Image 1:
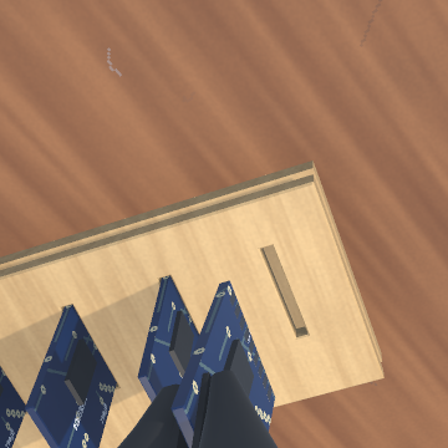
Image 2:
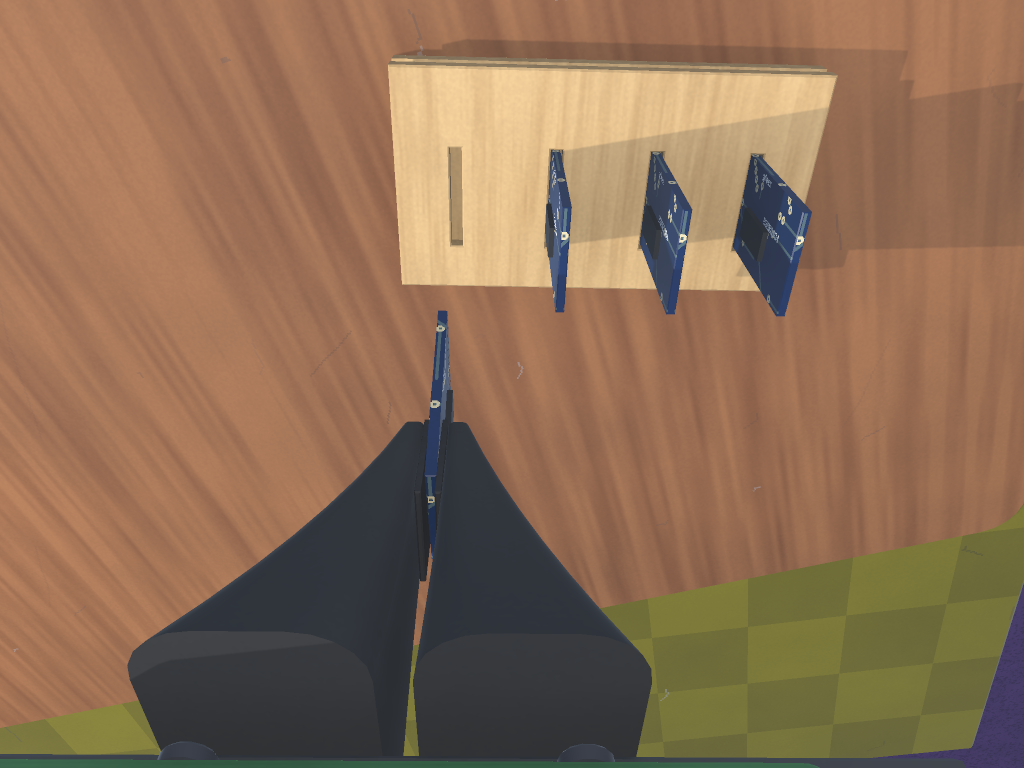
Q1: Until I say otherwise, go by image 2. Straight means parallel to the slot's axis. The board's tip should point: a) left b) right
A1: b
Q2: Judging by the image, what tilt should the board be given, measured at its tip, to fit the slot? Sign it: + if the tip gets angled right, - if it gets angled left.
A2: 2°
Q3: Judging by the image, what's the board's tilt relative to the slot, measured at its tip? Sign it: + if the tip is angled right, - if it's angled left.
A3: -2°
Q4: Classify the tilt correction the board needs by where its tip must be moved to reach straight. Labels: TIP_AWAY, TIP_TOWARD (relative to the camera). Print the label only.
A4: TIP_AWAY
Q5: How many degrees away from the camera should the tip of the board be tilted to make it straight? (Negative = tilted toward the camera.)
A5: 9°
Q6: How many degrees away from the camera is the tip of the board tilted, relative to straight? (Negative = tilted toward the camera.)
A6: -9°
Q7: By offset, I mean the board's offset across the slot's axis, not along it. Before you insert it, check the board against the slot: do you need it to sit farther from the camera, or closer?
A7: Closer
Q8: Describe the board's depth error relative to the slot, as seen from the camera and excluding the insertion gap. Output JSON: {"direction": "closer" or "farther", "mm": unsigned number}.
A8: {"direction": "farther", "mm": 15}
